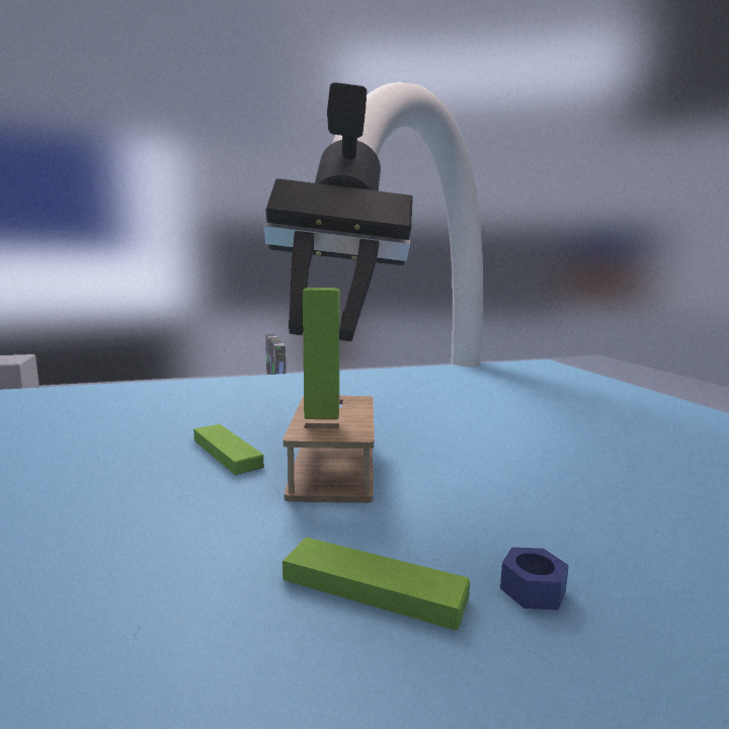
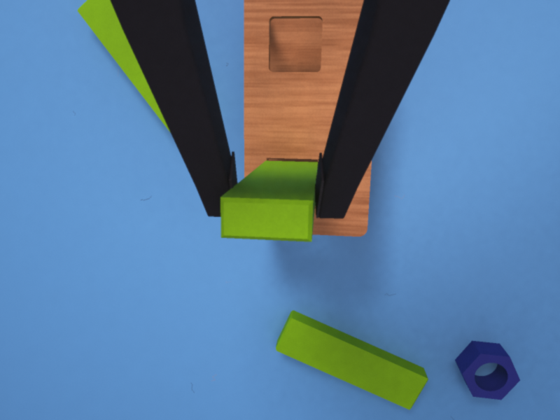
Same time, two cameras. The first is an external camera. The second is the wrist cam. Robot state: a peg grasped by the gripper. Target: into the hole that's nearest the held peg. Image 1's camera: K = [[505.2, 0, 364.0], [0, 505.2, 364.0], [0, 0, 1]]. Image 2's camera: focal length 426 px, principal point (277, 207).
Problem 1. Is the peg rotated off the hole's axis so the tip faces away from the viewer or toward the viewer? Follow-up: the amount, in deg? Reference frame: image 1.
0°

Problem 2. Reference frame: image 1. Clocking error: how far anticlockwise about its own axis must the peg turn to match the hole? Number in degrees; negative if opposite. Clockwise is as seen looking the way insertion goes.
0
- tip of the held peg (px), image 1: (322, 417)
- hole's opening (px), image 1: (321, 425)
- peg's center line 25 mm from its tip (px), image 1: (321, 387)
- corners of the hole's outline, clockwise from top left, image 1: (305, 423), (339, 423), (338, 428), (303, 428)
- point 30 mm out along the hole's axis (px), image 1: (321, 390)
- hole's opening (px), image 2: (292, 171)
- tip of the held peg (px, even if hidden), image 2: (291, 173)
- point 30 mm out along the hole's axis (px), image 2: (287, 179)
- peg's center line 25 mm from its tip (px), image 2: (287, 180)
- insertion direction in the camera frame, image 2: [0.10, -0.21, 0.97]
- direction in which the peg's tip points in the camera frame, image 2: [0.11, -0.21, 0.97]
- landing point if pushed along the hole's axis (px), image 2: (292, 171)
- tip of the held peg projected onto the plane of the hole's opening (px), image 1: (322, 425)
